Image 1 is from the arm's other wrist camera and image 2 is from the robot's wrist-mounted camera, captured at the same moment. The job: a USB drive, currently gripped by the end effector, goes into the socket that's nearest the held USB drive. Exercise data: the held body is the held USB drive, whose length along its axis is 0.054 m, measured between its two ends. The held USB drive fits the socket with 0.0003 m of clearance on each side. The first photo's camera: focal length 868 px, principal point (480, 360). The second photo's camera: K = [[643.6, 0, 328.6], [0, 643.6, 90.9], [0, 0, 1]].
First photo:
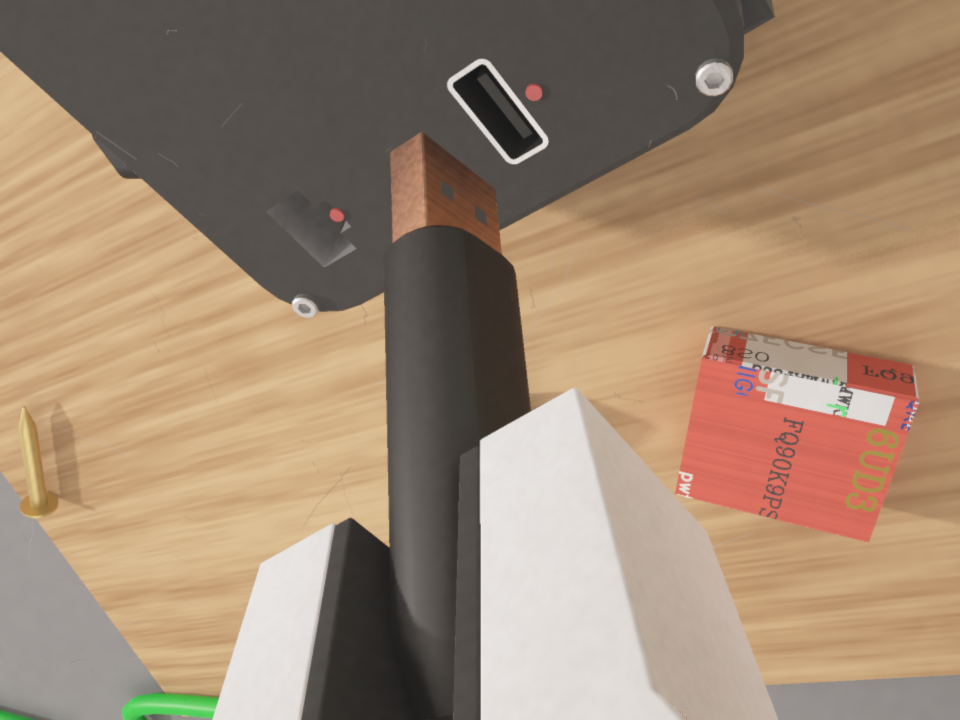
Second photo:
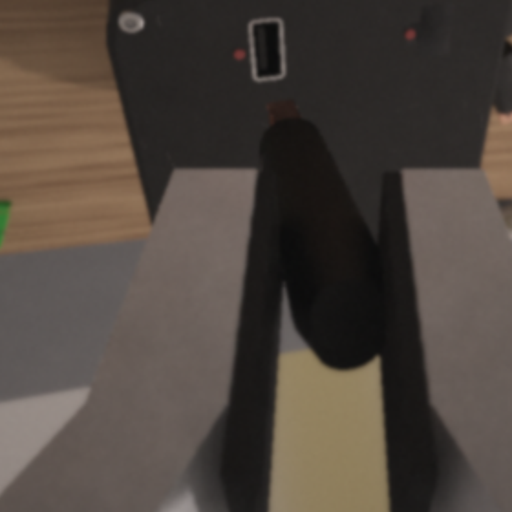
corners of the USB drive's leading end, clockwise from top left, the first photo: (388, 151), (421, 129), (496, 188), (464, 206)
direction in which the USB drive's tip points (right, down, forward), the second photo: [-0.18, -0.28, 0.94]
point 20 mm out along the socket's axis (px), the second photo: (283, 114)
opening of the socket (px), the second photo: (267, 50)
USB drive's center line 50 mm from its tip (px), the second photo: (341, 303)
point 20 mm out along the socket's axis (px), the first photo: (472, 209)
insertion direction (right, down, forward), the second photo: [-0.21, -0.59, 0.78]
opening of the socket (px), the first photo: (498, 113)
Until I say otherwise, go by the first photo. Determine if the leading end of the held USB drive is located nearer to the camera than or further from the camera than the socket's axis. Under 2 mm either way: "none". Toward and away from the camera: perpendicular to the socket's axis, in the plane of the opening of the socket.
nearer
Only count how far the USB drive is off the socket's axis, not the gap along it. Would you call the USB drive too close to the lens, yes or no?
Yes
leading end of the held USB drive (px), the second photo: (283, 133)
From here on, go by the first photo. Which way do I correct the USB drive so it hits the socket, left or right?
right
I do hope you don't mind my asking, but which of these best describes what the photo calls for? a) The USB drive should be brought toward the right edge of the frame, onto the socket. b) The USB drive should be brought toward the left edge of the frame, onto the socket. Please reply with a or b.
a
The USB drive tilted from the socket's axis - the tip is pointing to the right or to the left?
left
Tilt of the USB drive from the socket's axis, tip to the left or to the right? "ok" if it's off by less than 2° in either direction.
left
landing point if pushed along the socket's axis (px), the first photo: (473, 81)
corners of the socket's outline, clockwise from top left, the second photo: (251, 23), (279, 20), (282, 75), (256, 78)
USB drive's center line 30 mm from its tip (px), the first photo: (461, 432)
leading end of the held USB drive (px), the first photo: (444, 170)
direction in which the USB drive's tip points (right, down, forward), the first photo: [-0.07, -0.87, 0.49]
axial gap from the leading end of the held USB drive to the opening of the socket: 19.0 mm
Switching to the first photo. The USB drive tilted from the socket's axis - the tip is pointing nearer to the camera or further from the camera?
nearer
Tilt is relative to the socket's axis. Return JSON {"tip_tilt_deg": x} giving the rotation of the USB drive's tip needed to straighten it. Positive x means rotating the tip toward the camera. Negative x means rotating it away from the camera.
{"tip_tilt_deg": -12}
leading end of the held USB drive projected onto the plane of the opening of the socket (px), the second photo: (269, 71)
